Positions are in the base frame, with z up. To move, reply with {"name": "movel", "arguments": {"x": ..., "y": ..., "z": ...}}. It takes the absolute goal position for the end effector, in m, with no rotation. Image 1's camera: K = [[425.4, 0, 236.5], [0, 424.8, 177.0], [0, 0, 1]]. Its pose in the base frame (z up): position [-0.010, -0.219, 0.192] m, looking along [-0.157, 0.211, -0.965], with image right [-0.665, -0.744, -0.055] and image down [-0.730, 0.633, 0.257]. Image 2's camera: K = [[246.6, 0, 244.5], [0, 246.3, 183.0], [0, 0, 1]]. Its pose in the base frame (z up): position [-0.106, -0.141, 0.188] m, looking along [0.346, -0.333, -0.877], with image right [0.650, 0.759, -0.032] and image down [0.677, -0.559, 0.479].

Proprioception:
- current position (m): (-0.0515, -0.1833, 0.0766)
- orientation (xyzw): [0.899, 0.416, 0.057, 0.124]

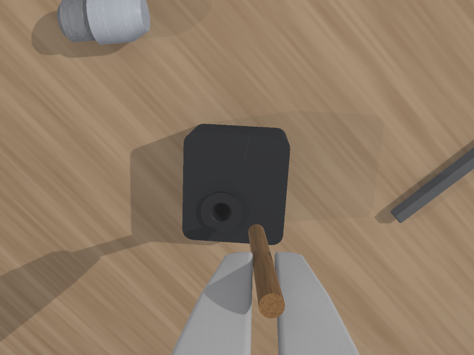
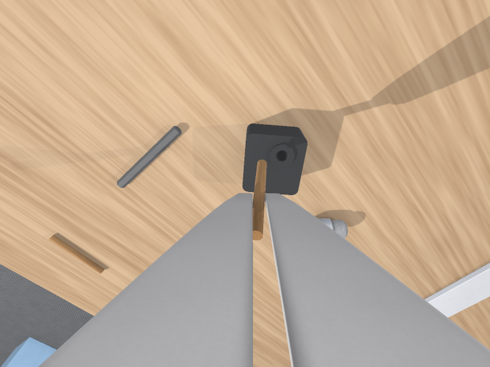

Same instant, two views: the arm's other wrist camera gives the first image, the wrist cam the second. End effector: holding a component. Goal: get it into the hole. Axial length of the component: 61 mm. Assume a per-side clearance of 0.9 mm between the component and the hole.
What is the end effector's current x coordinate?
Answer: -0.0515

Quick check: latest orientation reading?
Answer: [0.899, 0.416, 0.057, 0.124]

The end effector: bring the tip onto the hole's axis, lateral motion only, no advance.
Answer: {"name": "movel", "arguments": {"x": -0.0409, "y": -0.1733, "z": 0.0766}}

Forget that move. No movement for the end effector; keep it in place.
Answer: {"name": "movel", "arguments": {"x": -0.0515, "y": -0.1833, "z": 0.0766}}
